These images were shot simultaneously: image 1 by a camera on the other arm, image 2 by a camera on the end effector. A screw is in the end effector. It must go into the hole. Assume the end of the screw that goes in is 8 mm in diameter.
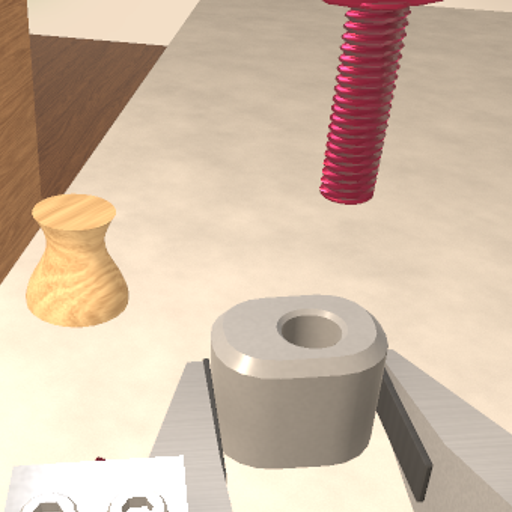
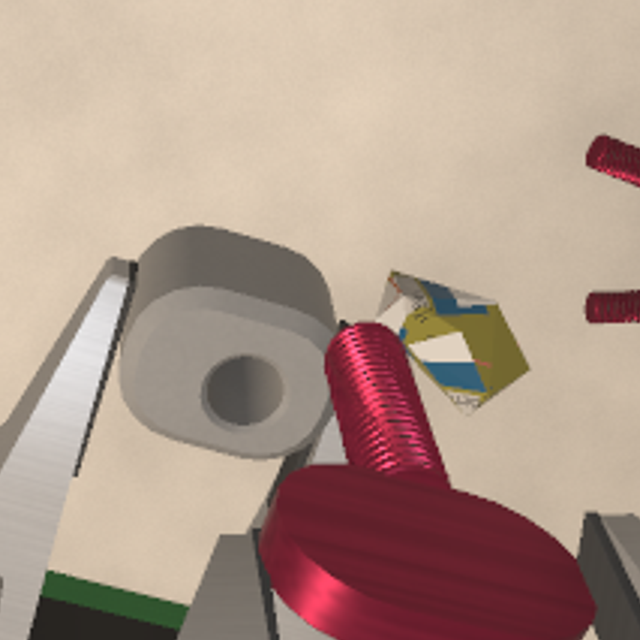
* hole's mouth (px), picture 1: (311, 327)
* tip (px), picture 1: (346, 193)
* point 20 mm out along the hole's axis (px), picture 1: (325, 195)
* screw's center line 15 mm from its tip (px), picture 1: (364, 87)
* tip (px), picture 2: (363, 356)
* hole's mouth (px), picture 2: (245, 394)
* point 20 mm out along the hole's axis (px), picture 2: (253, 490)
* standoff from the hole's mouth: 13.7 mm
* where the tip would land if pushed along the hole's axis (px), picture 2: (349, 297)
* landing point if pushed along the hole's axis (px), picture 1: (336, 274)
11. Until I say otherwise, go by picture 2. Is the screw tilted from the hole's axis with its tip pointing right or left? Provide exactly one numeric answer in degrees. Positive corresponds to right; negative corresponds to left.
-1
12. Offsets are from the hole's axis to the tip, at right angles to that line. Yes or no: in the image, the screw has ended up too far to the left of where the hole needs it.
No
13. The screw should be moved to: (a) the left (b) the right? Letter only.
a
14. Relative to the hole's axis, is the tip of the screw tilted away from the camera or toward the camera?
toward
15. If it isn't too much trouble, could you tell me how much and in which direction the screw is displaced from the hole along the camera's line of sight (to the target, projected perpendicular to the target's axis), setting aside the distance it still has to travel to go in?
9.1 mm toward the camera
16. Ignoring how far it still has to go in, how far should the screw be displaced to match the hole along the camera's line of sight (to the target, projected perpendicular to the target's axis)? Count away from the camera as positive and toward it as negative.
+9.1 mm
